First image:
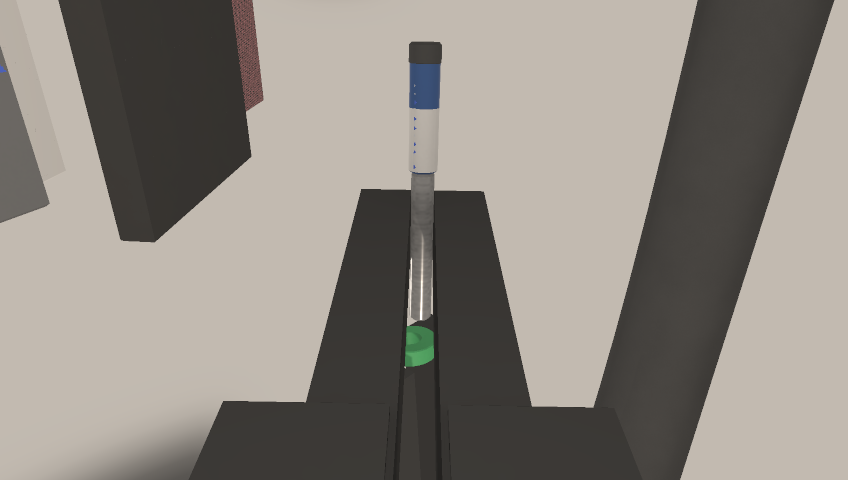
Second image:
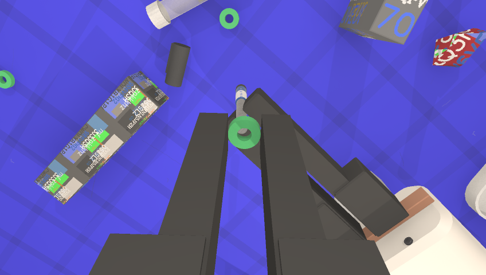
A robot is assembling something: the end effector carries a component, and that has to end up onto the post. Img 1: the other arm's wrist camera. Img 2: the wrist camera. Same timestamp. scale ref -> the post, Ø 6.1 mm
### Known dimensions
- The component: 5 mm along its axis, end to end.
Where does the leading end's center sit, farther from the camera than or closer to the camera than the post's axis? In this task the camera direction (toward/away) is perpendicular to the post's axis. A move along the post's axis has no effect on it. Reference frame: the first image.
Farther

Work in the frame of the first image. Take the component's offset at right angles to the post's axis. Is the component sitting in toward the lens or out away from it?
out

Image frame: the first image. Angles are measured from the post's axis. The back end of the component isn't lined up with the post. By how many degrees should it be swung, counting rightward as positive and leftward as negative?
-4°

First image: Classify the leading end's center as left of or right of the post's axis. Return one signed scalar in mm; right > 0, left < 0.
-2.8

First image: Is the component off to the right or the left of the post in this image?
The left

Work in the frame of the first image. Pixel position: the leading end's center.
(410, 338)

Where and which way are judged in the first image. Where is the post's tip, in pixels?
(420, 317)

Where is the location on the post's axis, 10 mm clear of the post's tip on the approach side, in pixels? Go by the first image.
(419, 346)

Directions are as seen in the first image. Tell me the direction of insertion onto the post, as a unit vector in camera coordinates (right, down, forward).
[0.02, -0.93, -0.37]

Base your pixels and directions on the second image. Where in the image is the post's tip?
(241, 129)

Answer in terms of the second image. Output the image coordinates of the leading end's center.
(244, 130)

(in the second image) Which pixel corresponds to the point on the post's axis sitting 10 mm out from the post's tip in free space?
(241, 137)

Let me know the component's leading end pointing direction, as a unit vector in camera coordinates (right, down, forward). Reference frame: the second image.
[0.01, -0.48, 0.88]

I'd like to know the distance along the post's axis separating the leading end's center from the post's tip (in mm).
7.7

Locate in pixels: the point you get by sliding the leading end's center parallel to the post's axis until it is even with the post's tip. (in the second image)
(244, 124)

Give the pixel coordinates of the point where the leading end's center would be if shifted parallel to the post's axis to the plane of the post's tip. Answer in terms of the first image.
(410, 315)

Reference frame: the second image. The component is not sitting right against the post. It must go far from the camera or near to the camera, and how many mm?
Far from the camera, by 2.6 mm.
